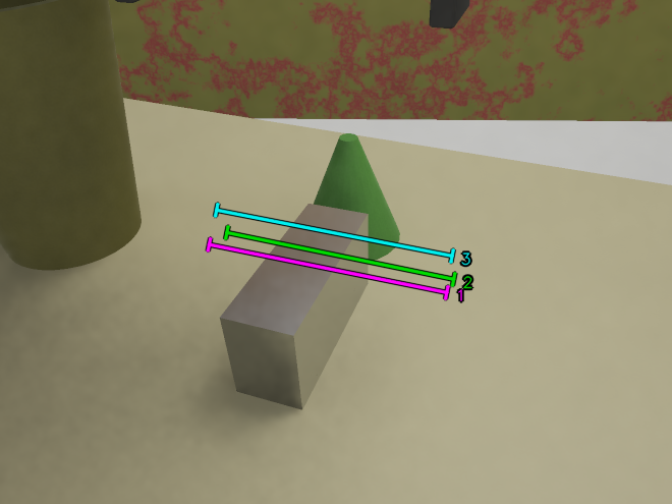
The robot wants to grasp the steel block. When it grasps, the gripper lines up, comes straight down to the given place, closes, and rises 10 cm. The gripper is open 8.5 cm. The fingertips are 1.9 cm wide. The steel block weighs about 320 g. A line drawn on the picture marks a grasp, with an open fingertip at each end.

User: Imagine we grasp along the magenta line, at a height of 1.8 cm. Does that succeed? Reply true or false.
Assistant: true
